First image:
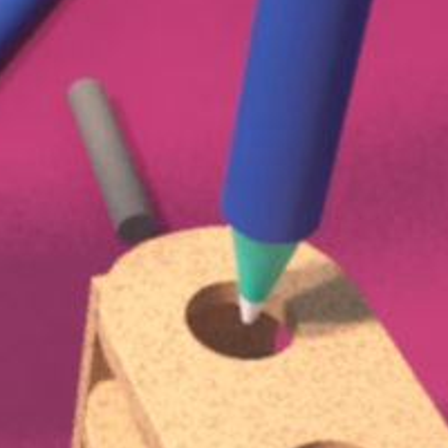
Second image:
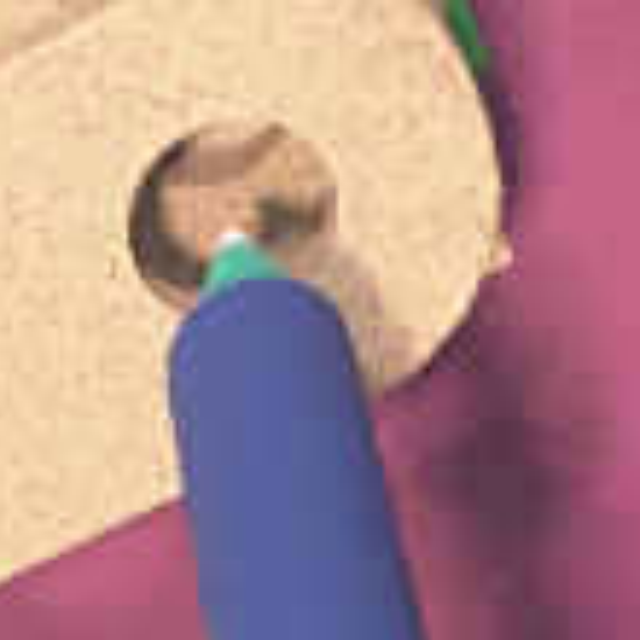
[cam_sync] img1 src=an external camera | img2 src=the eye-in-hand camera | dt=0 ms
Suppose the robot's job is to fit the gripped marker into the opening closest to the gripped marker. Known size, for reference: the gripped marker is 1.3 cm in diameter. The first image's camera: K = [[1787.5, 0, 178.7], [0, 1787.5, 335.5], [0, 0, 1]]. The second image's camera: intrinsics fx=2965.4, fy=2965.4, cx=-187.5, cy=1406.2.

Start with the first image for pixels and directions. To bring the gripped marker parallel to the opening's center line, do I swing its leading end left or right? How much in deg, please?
0°
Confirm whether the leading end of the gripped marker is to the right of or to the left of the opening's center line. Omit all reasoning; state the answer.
Right
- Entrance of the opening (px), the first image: [241, 319]
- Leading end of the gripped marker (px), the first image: [248, 319]
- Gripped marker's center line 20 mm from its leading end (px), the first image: [271, 206]
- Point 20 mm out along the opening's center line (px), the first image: [264, 205]
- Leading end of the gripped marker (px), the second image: [232, 235]
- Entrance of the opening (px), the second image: [232, 222]
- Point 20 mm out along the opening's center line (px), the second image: [262, 356]
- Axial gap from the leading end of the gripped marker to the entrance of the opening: 0.02 cm
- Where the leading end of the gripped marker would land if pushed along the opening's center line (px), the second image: [232, 234]
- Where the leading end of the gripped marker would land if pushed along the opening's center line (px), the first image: [248, 320]
